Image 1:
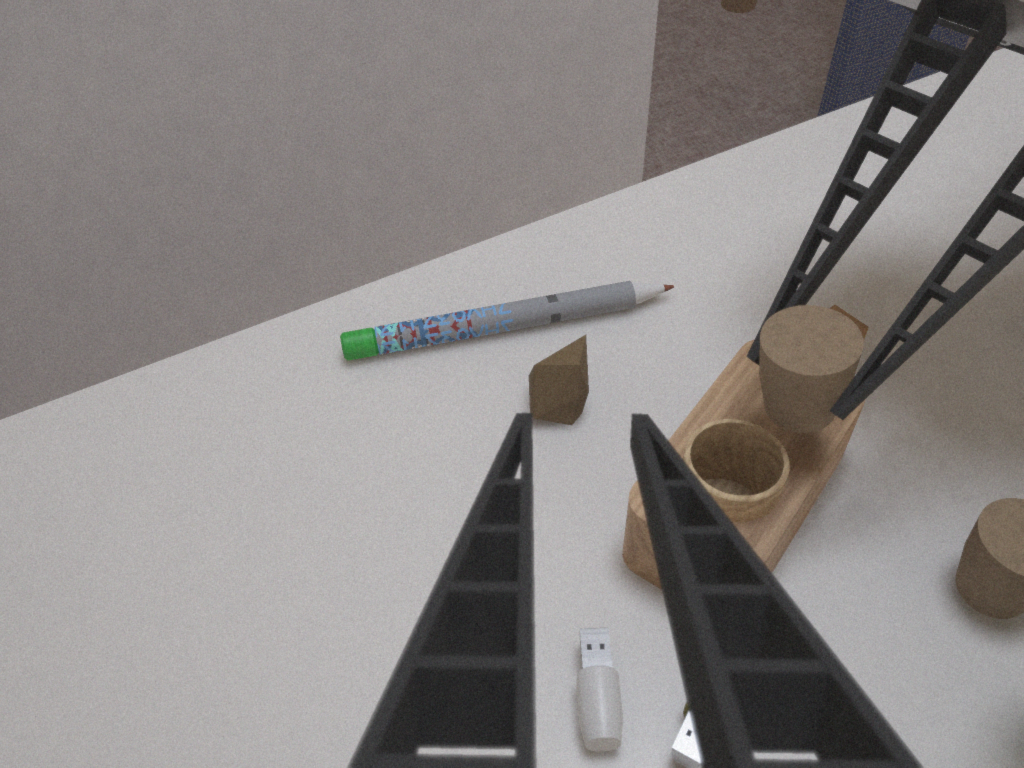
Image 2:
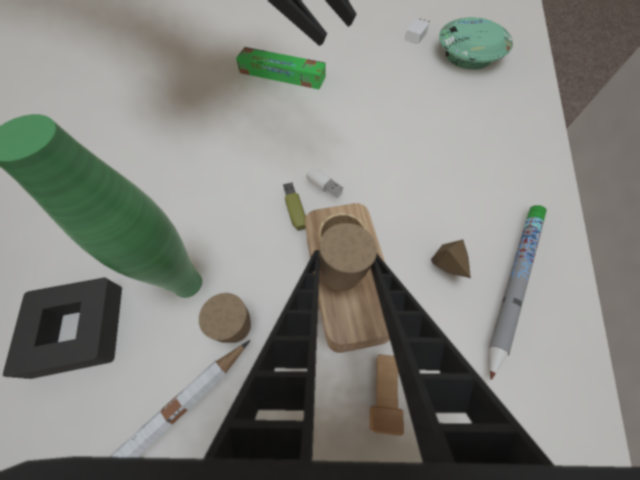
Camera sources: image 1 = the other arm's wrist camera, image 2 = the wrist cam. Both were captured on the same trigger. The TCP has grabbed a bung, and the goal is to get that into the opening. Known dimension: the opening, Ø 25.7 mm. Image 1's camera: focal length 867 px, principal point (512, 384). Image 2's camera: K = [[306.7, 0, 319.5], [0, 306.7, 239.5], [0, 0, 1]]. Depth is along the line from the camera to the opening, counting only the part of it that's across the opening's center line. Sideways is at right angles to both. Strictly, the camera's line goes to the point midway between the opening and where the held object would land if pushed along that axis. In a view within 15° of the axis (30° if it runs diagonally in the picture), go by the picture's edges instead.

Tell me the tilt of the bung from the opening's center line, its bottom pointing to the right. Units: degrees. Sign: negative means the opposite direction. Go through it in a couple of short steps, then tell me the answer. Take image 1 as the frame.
Bottom at (799, 406)
20 mm back along its center line: (807, 358)
If it were straight, that would be at (815, 358)
The difference has a component of 7.3 px to the left
At about 3.86 px/mm, that's 7.3 / 3.86 = 1.9 mm
Its top leans asin(1.9 / 20) = 5° that way, so its bottom points to the right
Answer: 5

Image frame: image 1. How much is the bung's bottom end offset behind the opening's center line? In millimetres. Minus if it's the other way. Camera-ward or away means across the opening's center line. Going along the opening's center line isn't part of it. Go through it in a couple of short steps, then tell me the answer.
Image 1: bottom at (799, 406), opening at (736, 457)
Image 2: bottom at (341, 273), opening at (343, 233)
Let g be the gap along the axis, d the offset away from image 1's camera, and s the offset to the right in image 1
s ≈ 12.5 mm
In image 1 it looks 19.1 mm out along the axis: 0.63 g + 0.78 d - 0.03 s = 19.1
In image 2 it looks -21.3 mm out along the axis: 0.49 g - 0.74 d - 0.46 s = -21.3
Solving: g = 2.7 mm, d = 22.8 mm
Answer: 22.8

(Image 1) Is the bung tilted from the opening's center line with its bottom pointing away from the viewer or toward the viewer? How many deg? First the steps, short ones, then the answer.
Bottom at (799, 406)
20 mm back along its center line: (807, 358)
If it were straight, that would be at (815, 358)
The difference has a component of 2.1 px toward the viewer
At about 2.56 px/mm, that's 2.1 / 2.56 = 0.8 mm
Its top leans asin(0.8 / 20) = 2° that way, so its bottom points away from the viewer
Answer: Away, 2°

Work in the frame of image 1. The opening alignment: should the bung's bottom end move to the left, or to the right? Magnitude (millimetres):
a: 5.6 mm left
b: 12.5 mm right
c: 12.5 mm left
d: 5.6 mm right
c
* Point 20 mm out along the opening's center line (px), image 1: (748, 411)
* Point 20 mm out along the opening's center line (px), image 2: (345, 214)
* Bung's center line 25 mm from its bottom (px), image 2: (347, 249)
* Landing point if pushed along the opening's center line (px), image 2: (341, 275)
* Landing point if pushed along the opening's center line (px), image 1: (797, 412)

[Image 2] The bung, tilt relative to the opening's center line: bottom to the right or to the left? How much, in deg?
Left, 3°

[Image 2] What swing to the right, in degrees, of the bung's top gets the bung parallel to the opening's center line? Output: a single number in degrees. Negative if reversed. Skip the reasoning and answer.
-3
